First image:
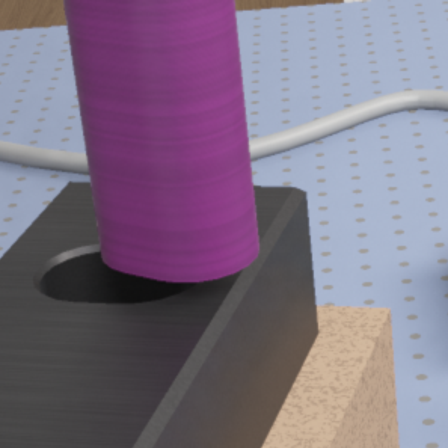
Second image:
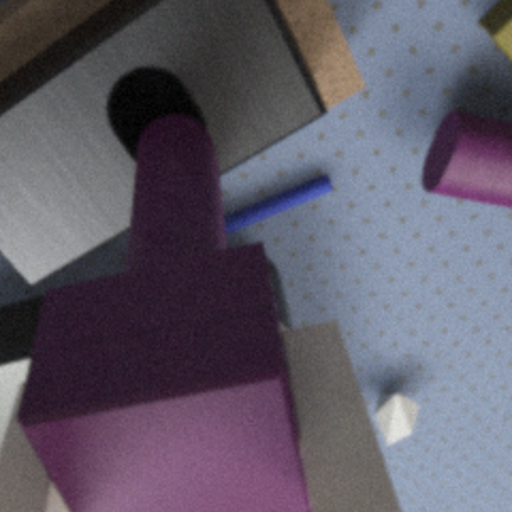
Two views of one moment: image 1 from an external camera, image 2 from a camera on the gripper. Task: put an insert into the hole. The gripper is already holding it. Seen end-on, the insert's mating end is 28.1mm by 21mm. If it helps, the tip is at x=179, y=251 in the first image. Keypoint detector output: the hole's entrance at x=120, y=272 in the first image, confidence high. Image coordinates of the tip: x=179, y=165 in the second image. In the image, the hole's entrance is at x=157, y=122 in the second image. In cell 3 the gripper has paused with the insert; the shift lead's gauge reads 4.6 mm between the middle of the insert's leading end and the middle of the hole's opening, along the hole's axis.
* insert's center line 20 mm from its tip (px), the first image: x=166, y=140
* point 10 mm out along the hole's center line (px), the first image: x=112, y=219
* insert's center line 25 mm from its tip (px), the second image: x=179, y=209
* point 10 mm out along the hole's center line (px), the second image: x=156, y=138
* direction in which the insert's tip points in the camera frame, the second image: [0.00, -0.68, 0.73]
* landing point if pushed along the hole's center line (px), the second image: x=179, y=158
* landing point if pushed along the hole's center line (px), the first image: x=183, y=275
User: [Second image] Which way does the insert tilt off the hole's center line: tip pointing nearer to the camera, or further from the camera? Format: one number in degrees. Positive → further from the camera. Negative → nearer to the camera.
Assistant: 0.0
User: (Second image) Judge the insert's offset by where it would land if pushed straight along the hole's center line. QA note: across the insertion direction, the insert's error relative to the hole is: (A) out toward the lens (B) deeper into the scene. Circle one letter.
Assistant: B
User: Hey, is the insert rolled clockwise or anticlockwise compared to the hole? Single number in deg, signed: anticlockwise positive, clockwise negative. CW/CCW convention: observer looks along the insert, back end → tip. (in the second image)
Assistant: -18.1
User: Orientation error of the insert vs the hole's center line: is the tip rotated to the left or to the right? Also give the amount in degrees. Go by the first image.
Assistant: 0.1° left
